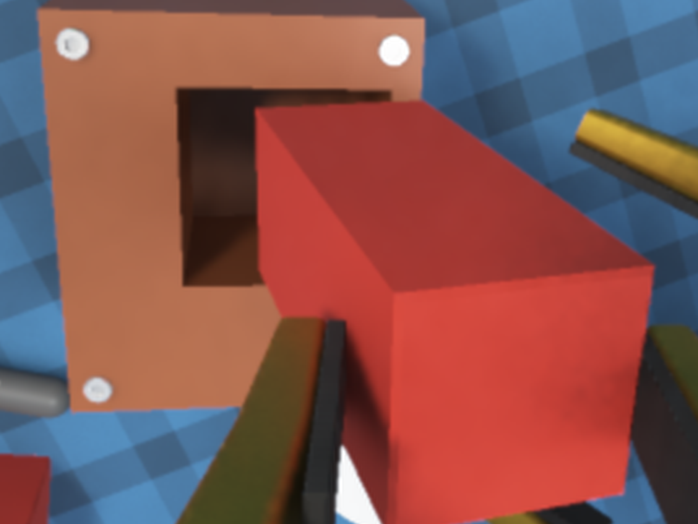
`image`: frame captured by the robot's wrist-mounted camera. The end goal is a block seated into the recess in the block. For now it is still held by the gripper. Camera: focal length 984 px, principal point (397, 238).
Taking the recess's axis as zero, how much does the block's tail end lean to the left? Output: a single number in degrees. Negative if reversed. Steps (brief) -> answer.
Leading end at (339, 184)
50 mm back along its center line: (433, 298)
If it were straight, that would be at (372, 299)
The difference has a component of 60.6 px to the right
At about 7.35 px/mm, that's 60.6 / 7.35 = 8.2 mm
Its tail end leans asin(8.2 / 50) = 9° that way, so its leading end points to the left
Answer: -9

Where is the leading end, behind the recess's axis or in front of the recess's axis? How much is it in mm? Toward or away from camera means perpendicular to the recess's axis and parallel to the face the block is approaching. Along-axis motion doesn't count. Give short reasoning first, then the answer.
Leading end at (339, 184), recess at (285, 190)
Gap along the axis ≈ 3.7 mm
Pushed straight in, it lands at (337, 178)
Its miss has a component of 1.6 px toward the viewer
Scale that way ≈ 5.16 px/mm
Offset = 1.6 / 5.16 = 0.3 mm
Answer: In front, 0.3 mm

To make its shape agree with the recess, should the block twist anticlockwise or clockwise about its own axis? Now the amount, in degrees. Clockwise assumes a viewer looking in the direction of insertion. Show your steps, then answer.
Across its leading end, its midline runs from (261, 190) to (414, 179)
Matched to the recess, that would run from (261, 189) to (413, 180)
So it's rolled about 1° anticlockwise
Answer: Clockwise, 1°

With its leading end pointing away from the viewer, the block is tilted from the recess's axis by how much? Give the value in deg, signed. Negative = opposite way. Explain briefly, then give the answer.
Leading end at (339, 184)
50 mm back along its center line: (433, 298)
If it were straight, that would be at (372, 299)
The difference has a component of 13.5 px away from the viewer
At about 6.64 px/mm, that's 13.5 / 6.64 = 2.0 mm
Its tail end leans asin(2.0 / 50) = 2° that way, so its leading end points toward the viewer
Answer: -2

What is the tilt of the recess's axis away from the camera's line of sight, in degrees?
18°

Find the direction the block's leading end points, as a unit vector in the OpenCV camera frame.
[-0.31, -0.36, 0.88]
